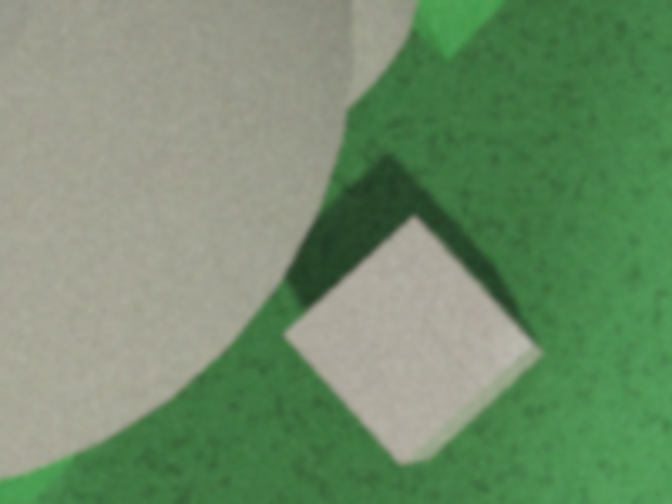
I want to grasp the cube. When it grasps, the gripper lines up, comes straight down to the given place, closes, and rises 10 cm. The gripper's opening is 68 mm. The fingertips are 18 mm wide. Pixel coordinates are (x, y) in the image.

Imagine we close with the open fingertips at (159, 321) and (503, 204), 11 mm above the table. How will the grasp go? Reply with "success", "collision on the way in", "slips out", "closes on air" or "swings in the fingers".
slips out
